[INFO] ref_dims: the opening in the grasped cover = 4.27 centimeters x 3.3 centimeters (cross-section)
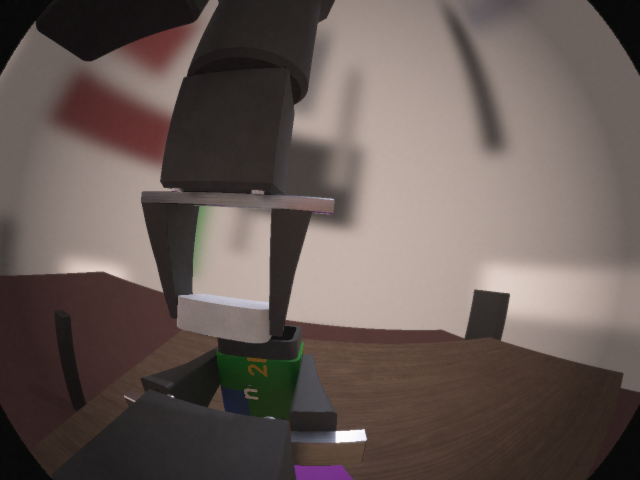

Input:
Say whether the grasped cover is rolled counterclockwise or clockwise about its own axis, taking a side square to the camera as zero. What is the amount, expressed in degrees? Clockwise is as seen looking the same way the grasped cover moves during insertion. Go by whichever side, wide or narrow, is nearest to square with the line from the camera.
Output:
clockwise, 18°
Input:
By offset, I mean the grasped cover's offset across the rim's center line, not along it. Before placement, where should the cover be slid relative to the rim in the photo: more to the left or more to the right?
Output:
It should be slid more to the right.
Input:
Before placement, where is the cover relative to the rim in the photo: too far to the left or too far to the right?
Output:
It's too far to the left.
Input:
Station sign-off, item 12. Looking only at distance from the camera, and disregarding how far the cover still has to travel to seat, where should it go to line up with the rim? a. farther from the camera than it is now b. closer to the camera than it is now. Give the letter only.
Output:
a
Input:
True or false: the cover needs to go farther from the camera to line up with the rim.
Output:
True
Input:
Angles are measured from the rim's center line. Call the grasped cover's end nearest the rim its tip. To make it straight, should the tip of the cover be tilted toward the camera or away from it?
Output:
The tip should be tilted 2° away from the camera.
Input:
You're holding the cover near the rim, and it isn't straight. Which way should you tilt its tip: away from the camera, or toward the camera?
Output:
away
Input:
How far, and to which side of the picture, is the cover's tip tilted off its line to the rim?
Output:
5° to the left
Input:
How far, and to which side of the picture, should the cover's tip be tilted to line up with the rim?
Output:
5° to the right
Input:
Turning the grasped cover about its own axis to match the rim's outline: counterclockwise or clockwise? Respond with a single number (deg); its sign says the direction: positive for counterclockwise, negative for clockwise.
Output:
-4
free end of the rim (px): (261, 331)
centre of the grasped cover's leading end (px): (228, 329)
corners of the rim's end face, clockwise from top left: (213, 335), (236, 322), (301, 325), (296, 342)
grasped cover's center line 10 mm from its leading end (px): (229, 310)
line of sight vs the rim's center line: 74°
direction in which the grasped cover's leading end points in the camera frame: [-0.07, 0.98, -0.20]
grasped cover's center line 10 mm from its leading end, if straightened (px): (227, 310)
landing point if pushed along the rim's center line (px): (228, 334)
